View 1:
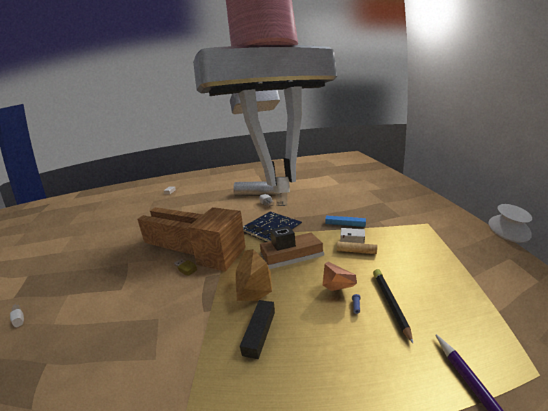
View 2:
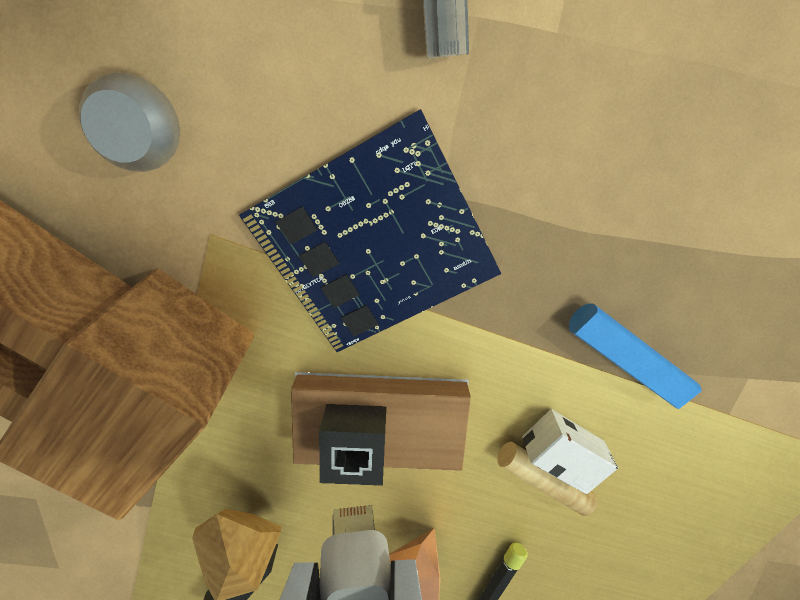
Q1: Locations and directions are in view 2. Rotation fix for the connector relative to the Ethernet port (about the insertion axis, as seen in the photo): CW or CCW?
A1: CW
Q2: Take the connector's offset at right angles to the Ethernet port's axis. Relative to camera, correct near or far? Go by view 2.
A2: Far
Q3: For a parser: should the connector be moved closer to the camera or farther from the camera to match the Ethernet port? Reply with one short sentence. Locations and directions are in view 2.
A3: It should be moved farther from the camera.
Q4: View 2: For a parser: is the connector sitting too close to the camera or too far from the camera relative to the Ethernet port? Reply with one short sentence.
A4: It is too close to the camera.
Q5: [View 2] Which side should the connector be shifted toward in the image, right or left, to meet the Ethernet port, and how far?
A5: Left, 3.0 mm
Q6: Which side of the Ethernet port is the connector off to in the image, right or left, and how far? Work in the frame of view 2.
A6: Right, 3.0 mm
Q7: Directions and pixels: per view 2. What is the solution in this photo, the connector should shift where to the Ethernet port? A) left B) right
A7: A
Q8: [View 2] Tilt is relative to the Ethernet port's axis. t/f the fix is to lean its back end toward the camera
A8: false
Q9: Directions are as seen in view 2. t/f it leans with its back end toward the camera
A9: true
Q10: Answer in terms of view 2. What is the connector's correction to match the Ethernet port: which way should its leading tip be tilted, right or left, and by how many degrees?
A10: Right, 6 degrees
